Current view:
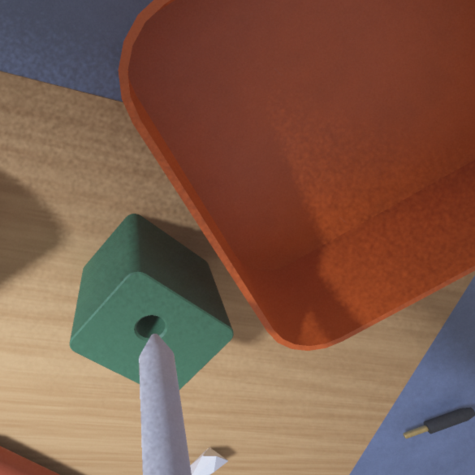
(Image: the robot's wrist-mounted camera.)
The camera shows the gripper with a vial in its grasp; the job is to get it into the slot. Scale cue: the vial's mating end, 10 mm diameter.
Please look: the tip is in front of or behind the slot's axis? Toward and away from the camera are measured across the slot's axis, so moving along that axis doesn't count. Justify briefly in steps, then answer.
Tip at (154, 336), slot at (150, 328)
Gap along the axis ≈ 27.7 mm
Pushed straight in, it lands at (149, 284)
Its miss has a component of 43.6 px toward the viewer
Scale that way ≈ 2.16 px/mm
Offset = 43.6 / 2.16 = 20.2 mm
Answer: in front
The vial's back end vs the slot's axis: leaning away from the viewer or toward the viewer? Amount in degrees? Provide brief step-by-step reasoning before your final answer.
If it were straight, the vial would be seen about 42° from end-on
It's seen about 41° from end-on
Its back end leans 42 - 41 = 1° toward the viewer, so its tip points away from the viewer
Answer: toward, 1 degree
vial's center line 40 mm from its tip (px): (166, 468)
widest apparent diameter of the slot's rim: 29 px
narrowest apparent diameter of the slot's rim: 23 px
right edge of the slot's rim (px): (165, 326)
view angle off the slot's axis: 40 degrees
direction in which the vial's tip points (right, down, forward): [-0.14, -0.40, 0.91]
